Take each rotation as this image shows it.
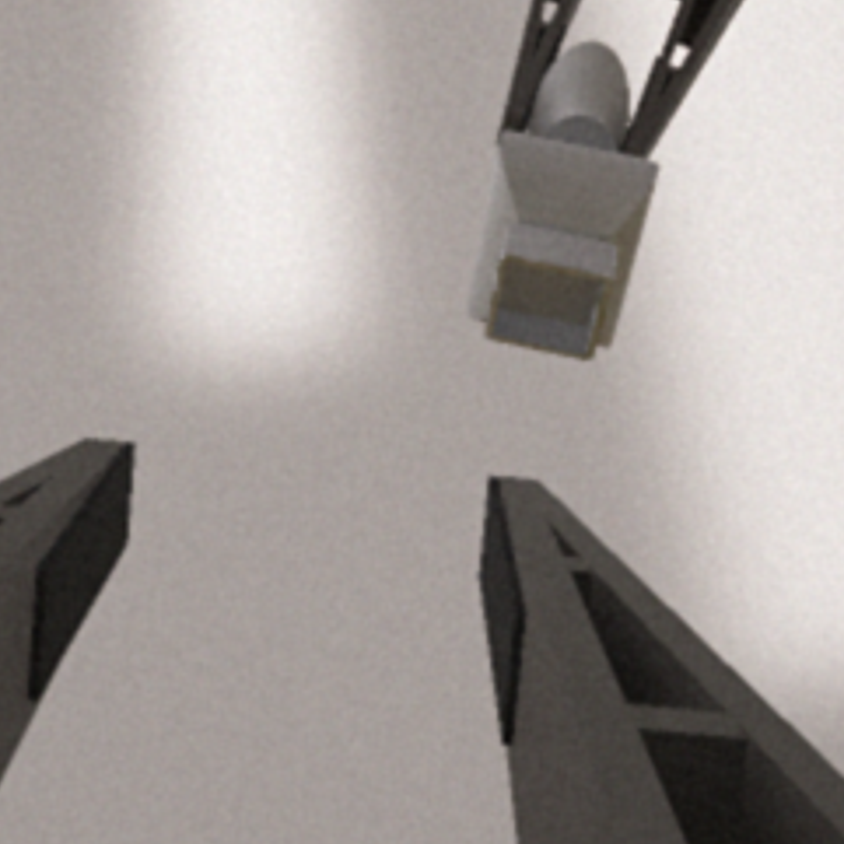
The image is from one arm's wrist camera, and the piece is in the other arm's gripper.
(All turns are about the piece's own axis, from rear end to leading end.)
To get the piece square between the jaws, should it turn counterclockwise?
No
